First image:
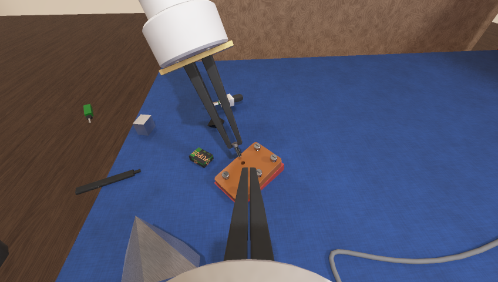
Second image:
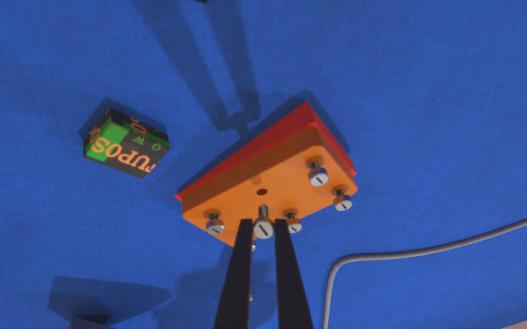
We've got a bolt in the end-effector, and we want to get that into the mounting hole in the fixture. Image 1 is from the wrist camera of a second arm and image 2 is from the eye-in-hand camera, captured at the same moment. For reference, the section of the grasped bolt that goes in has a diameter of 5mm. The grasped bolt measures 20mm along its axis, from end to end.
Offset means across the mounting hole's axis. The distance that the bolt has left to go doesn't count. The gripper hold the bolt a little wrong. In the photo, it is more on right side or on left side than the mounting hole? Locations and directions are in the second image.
Left side

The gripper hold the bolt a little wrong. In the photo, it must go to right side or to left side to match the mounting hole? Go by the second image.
Right side

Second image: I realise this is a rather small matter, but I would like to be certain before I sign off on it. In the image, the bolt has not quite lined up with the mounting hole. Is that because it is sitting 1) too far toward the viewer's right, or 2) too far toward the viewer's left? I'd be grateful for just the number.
2

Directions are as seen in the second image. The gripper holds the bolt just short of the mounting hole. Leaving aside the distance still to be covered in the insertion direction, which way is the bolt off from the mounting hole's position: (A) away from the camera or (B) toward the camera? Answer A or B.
B

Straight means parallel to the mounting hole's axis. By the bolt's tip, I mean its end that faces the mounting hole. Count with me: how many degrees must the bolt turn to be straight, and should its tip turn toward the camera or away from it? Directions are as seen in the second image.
30 degrees, toward the camera.

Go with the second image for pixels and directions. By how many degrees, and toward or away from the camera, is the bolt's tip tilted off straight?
30 degrees, away from the camera.

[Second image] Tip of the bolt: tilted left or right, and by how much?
Right by 5°
